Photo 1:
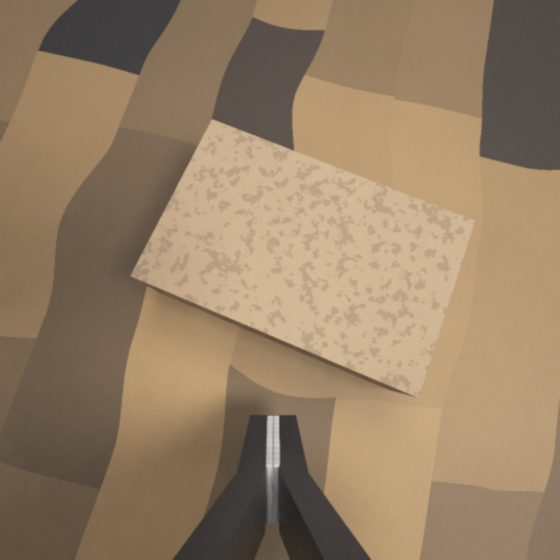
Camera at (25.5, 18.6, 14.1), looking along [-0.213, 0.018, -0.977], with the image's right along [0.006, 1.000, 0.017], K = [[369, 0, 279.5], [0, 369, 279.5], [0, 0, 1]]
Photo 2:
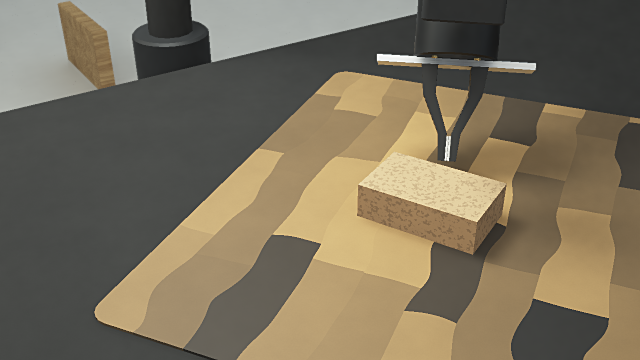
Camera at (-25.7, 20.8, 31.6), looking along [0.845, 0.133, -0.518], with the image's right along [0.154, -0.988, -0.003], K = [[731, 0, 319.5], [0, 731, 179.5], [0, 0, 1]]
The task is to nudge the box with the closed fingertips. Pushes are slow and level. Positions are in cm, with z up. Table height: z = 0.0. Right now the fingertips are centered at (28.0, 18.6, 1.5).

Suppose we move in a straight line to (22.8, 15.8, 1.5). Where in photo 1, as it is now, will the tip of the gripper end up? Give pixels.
(191, 282)

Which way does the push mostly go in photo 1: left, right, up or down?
up

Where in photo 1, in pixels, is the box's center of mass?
(303, 259)

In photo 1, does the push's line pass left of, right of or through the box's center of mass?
Left of it

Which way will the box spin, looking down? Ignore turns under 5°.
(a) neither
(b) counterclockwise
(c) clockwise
c

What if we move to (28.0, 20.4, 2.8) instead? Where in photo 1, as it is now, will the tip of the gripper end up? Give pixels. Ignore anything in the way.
(336, 450)

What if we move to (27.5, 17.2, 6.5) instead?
(195, 471)

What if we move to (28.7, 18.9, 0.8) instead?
(280, 458)
